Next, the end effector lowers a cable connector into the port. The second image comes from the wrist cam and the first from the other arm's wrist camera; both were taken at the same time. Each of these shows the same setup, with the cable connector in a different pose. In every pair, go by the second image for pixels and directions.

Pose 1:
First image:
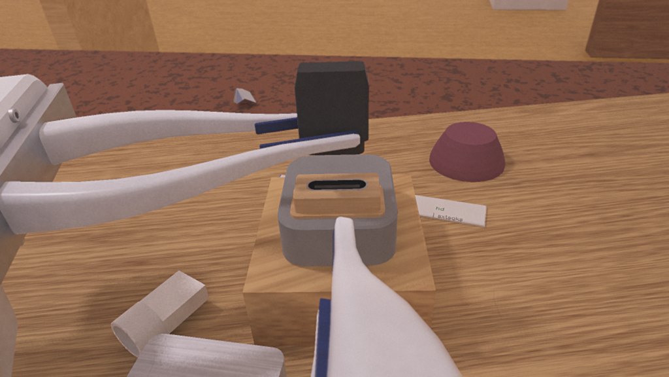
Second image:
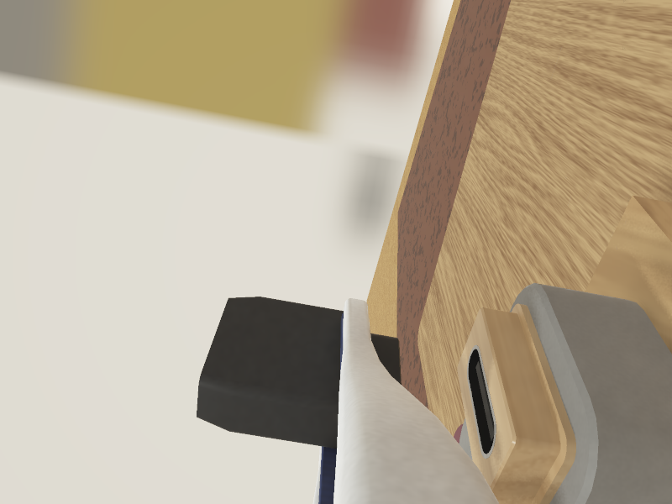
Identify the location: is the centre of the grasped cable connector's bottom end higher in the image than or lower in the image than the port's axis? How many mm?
lower, 0.2 mm
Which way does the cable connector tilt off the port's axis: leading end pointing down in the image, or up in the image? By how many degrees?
0°
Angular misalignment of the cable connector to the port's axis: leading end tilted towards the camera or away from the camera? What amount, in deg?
0°
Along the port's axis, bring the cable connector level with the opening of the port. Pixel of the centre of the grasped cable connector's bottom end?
[480, 398]
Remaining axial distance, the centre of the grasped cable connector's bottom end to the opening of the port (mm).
16.1 mm

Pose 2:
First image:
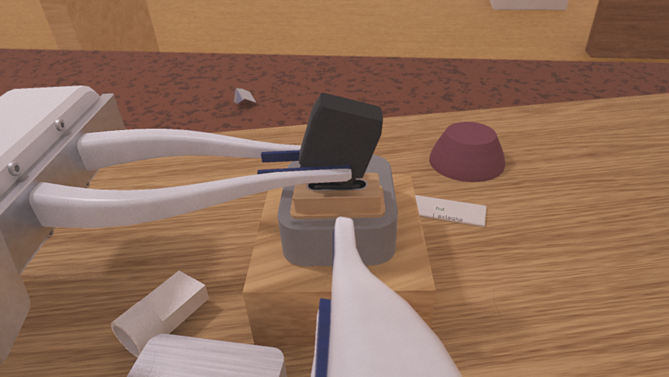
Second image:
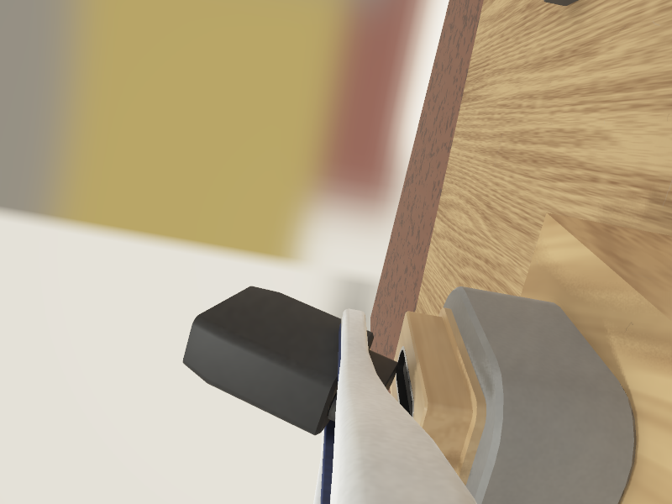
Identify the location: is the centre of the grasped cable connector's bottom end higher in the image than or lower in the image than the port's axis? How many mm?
lower, 1.7 mm
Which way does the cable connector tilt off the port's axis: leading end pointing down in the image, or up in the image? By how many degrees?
down, 15°
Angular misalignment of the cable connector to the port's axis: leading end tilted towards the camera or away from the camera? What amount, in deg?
towards, 13°
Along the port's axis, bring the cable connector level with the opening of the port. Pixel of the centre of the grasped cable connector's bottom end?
[406, 400]
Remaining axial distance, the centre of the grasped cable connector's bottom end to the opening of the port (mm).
4.5 mm

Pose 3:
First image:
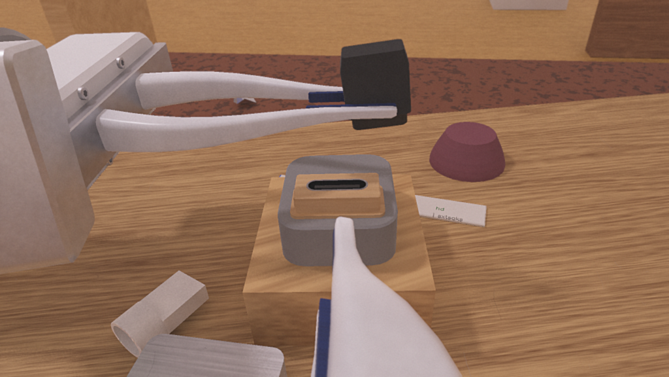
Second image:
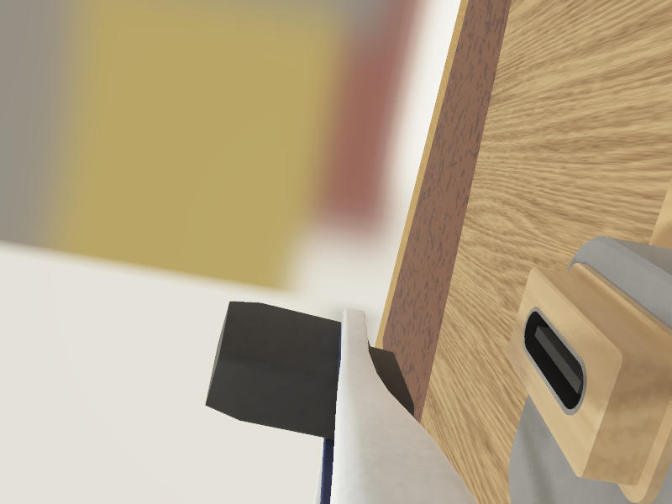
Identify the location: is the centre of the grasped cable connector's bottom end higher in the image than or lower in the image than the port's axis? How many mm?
lower, 9.8 mm
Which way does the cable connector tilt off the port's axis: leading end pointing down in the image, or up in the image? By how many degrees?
down, 3°
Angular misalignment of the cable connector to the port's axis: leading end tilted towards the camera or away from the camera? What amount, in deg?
away, 9°
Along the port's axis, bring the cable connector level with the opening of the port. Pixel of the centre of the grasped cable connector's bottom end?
[488, 404]
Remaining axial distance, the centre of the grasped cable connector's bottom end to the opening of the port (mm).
17.7 mm

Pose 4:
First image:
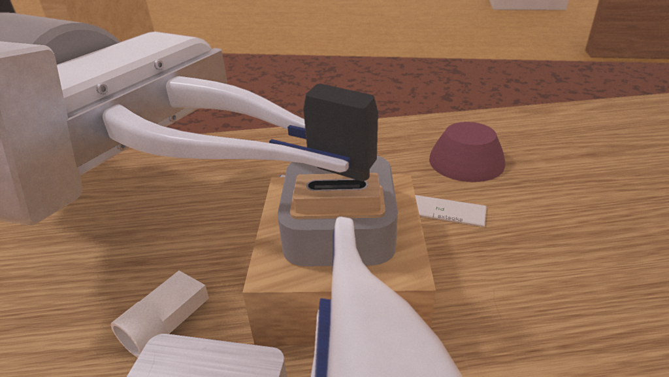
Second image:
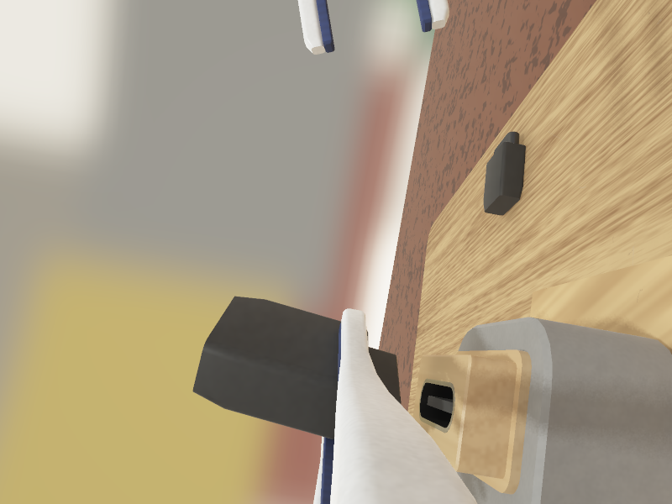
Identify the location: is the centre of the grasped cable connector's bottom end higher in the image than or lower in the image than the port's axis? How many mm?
higher, 0.9 mm
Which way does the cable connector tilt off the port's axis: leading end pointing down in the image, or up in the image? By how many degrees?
down, 6°
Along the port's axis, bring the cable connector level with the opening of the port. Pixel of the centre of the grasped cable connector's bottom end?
[432, 397]
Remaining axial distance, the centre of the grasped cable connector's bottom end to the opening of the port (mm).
7.4 mm

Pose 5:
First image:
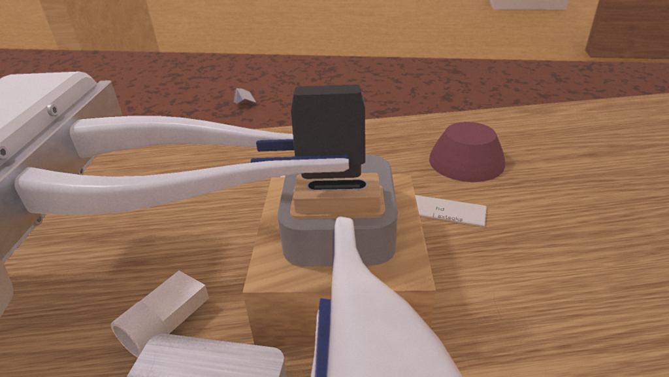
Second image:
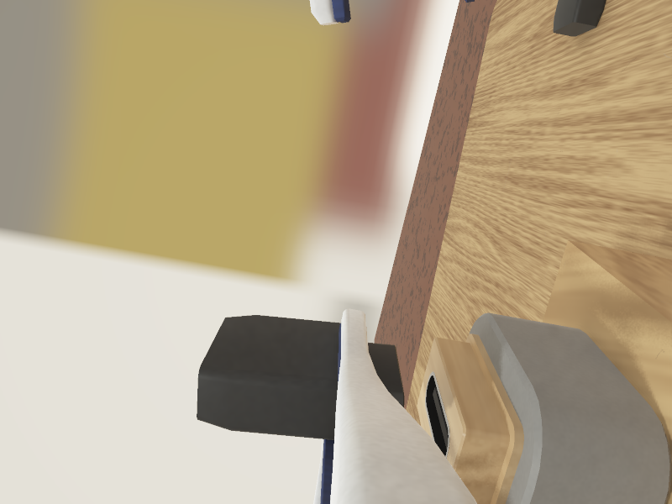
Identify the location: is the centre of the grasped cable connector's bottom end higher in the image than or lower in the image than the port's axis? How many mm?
higher, 5.0 mm
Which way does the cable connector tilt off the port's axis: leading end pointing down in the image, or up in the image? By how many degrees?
up, 4°
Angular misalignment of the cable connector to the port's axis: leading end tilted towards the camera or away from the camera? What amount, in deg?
towards, 2°
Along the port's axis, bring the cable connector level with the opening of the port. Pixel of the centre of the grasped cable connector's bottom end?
[446, 389]
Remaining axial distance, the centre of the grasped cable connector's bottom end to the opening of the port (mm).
9.3 mm
